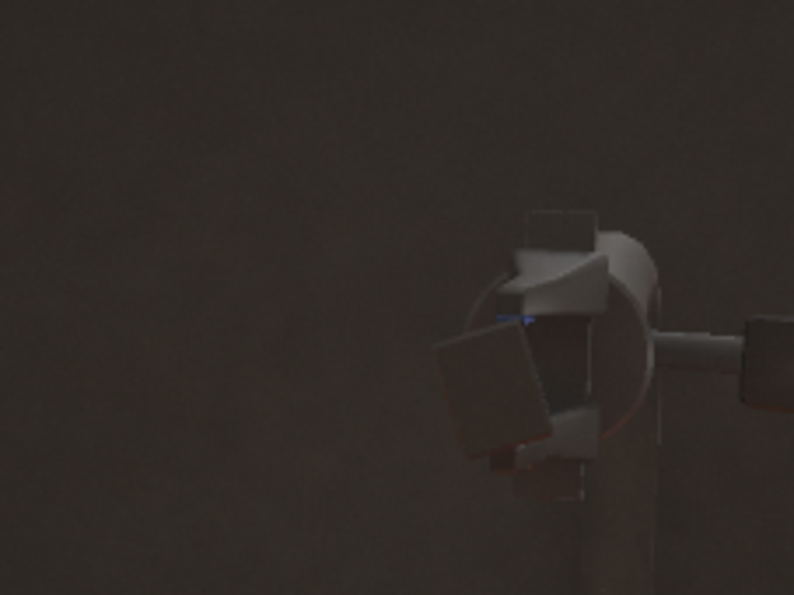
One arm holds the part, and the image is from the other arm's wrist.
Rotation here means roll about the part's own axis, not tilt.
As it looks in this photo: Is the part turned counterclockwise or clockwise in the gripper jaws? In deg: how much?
20 degrees counterclockwise

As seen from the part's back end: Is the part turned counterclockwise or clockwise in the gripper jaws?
Clockwise

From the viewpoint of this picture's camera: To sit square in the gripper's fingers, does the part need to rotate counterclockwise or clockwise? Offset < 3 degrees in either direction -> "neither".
Clockwise

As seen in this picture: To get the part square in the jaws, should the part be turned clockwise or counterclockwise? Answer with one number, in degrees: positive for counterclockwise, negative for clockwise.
-20
